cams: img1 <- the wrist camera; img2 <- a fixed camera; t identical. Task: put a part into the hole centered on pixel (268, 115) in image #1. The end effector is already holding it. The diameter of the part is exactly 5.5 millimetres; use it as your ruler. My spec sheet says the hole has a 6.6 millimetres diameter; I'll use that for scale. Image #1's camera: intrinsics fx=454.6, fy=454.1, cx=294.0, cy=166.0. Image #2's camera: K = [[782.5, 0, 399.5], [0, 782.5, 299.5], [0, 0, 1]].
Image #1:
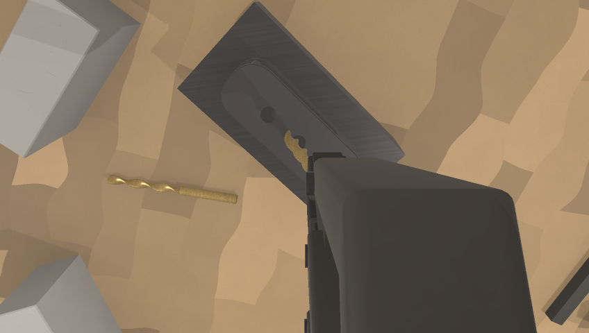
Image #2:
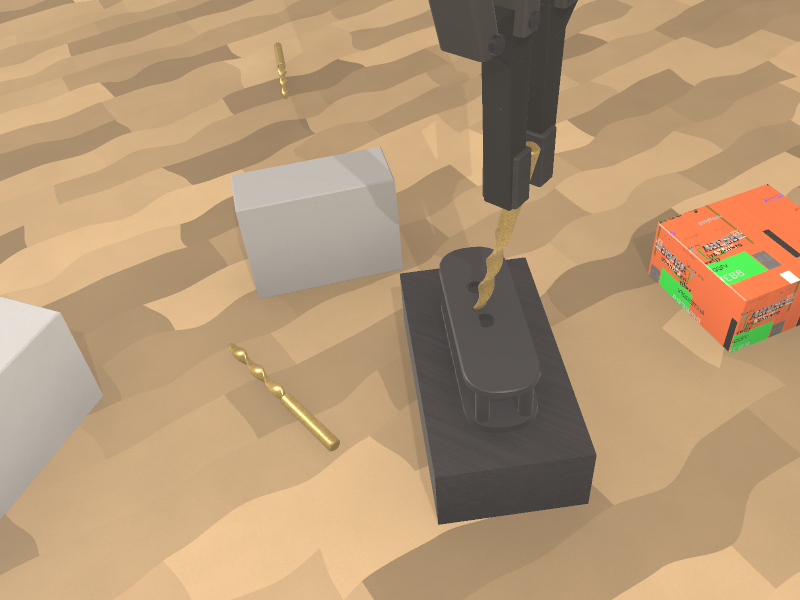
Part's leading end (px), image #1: (287,136)
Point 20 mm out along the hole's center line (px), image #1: (265,127)
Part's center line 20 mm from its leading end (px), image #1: (298,150)
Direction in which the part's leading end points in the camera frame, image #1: [-0.23, -0.33, 0.91]
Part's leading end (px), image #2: (480,305)
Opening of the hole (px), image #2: (475,286)
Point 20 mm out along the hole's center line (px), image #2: (475,244)
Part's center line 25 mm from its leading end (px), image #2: (494,259)
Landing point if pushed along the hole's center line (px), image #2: (480,309)
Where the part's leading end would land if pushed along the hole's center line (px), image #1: (287,135)

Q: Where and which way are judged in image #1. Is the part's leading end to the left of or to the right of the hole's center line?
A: Right

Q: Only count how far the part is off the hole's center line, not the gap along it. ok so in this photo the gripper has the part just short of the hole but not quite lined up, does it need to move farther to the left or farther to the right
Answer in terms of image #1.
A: farther to the left

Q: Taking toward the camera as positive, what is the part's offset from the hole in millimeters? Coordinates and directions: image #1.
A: -7.5 mm

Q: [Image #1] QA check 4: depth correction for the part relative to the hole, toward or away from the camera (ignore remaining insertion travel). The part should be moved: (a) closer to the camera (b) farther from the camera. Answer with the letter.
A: a

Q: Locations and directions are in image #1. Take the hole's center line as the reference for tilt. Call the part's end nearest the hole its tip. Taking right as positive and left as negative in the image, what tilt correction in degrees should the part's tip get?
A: 13.5°

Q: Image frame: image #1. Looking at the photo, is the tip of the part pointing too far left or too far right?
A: It's pointing too far left.

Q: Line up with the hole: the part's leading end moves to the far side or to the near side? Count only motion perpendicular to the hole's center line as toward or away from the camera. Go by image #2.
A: Far side

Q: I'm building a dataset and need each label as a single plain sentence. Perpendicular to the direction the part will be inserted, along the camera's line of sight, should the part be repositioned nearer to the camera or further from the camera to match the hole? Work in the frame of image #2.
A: It should be repositioned further from the camera.

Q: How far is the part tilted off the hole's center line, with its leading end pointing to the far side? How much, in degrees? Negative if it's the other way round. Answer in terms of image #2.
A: 7.9
